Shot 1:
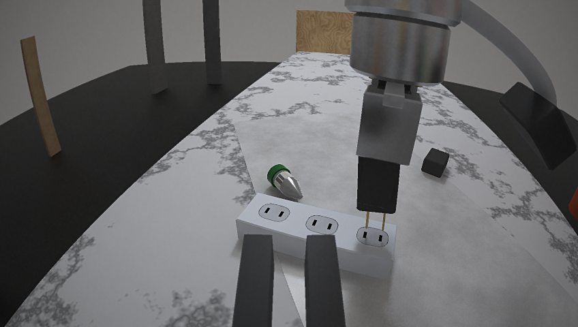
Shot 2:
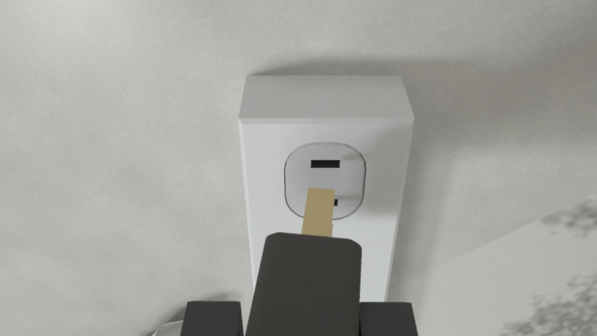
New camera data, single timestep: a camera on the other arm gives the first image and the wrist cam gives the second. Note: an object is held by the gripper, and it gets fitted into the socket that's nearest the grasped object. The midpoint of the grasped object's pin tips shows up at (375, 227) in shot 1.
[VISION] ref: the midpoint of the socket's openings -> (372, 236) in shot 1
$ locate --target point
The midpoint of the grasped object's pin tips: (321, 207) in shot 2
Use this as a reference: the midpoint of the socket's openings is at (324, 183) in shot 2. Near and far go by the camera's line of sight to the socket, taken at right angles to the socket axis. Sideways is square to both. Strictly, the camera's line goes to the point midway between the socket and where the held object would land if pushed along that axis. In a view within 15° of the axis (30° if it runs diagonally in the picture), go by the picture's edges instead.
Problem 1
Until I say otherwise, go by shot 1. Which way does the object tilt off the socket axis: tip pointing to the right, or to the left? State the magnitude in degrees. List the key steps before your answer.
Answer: Tip at (375, 227)
10 mm back along its center line: (376, 216)
If it were straight, that would be at (377, 217)
The difference has a component of 1.9 px to the left
At about 1.31 px/mm, that's 1.9 / 1.31 = 1.5 mm
Its back end leans asin(1.5 / 10) = 9° that way, so its tip points to the right
Final answer: Right, 9°
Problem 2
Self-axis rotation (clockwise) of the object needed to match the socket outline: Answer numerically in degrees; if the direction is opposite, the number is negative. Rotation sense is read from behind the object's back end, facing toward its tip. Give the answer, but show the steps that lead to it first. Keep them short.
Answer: Across its tip, its midline runs from (366, 226) to (384, 228)
Matched to the socket, that would run from (366, 226) to (384, 228)
So it's rolled about 0°
Final answer: 0
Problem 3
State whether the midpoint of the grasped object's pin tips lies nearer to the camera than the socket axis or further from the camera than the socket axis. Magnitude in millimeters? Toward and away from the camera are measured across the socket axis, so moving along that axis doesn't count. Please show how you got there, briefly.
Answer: Shot 1: tip at (375, 227), socket at (372, 236)
Shot 2: tip at (321, 207), socket at (324, 183)
Let g be the gap along the axis, d the offset away from shot 1's camera, and s the offset to the right in shot 1
s ≈ -0.2 mm
In shot 1 it looks 7.3 mm out along the axis: 0.73 g + 0.68 d = 7.3
In shot 2 it looks -1.2 mm across the axis (right is positive): -0.99 d + 0.13 s = -1.2
Solving: g = 8.9 mm, d = 1.2 mm
Final answer: Further, 1.2 mm
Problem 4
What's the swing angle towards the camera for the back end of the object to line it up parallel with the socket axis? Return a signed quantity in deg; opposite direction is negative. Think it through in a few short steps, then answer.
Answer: Tip at (375, 227)
10 mm back along its center line: (376, 216)
If it were straight, that would be at (377, 217)
The difference has a component of 0.9 px further from the camera
At about 0.84 px/mm, that's 0.9 / 0.84 = 1.1 mm
Its back end leans asin(1.1 / 10) = 6° that way, so its tip points nearer to the camera
Final answer: 6
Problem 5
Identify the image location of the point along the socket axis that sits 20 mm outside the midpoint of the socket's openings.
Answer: (378, 217)
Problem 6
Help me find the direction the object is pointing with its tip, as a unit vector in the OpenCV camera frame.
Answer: [0.07, 0.93, 0.36]
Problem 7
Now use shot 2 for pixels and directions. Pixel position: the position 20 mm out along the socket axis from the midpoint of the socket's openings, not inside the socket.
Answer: (327, 239)
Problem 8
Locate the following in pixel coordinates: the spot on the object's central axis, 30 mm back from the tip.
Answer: (307, 319)
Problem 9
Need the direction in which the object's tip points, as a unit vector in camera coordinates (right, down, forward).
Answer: [0.12, -0.70, 0.70]
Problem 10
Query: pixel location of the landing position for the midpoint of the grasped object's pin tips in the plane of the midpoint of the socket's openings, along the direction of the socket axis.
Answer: (320, 184)
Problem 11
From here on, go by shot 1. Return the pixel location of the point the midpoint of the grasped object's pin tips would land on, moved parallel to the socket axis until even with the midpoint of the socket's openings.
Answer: (372, 235)
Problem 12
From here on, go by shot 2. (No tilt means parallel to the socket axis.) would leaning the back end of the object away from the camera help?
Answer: no
